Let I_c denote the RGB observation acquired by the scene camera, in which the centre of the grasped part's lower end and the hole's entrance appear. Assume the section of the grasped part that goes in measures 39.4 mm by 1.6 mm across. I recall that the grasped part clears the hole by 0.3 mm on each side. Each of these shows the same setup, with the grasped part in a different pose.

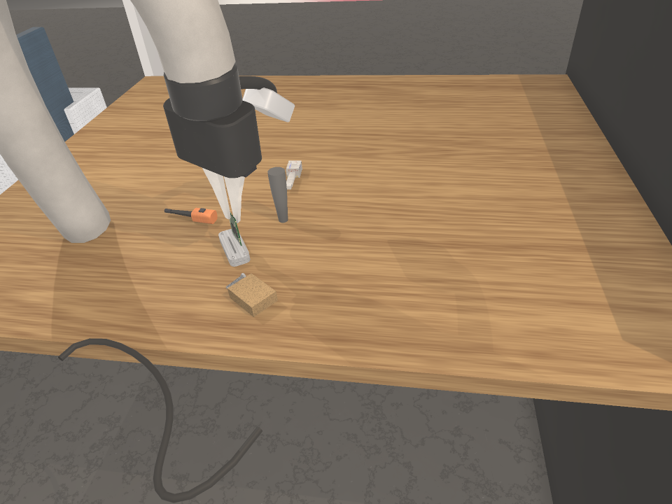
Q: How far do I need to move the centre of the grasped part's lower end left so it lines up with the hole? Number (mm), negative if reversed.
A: +8.3
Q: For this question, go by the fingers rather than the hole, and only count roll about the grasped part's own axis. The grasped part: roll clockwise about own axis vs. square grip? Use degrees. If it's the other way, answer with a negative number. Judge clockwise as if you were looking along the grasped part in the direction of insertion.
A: +32
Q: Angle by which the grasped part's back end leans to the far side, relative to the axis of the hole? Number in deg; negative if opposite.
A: +10
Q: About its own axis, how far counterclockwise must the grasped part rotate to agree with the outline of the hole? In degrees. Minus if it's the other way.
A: -2
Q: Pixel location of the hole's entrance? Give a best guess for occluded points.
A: (231, 244)

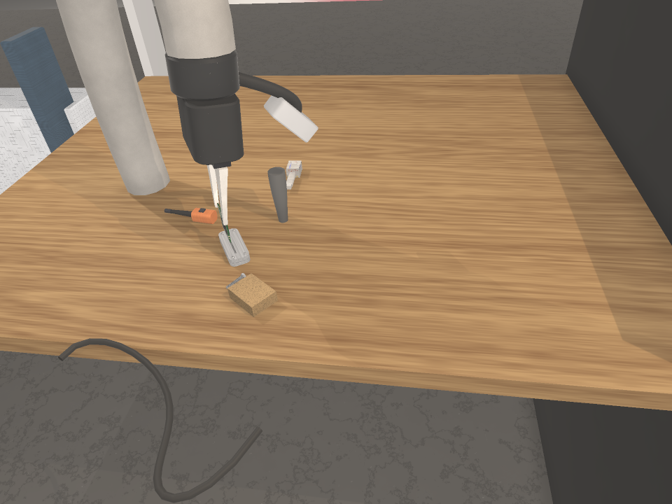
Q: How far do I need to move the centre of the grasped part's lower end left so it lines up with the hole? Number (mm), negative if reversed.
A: -3.0
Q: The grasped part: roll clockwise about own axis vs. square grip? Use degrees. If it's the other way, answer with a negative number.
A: 0
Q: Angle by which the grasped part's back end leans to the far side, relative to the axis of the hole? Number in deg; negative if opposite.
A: 0
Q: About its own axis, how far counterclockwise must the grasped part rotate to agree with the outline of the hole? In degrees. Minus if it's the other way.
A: 0
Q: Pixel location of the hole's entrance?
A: (231, 244)

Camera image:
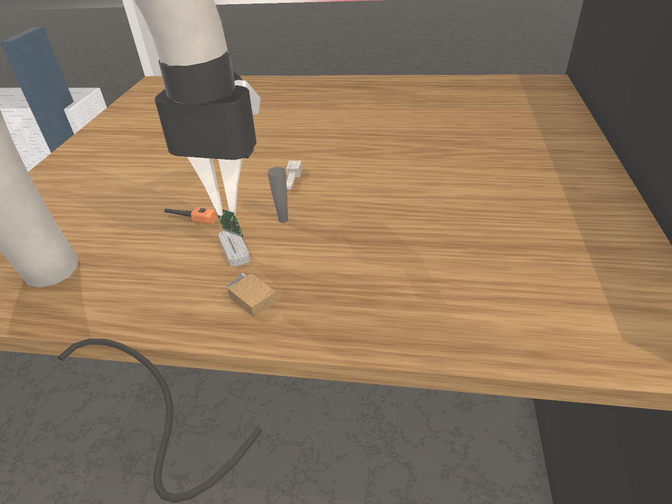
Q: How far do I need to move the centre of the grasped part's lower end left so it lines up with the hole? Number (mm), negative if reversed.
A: +5.8
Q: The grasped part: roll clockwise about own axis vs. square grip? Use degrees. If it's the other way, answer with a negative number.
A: +28
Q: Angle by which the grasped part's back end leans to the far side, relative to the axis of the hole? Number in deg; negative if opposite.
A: +5
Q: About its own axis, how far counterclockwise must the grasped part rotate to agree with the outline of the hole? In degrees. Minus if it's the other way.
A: -27
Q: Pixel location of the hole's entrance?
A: (231, 244)
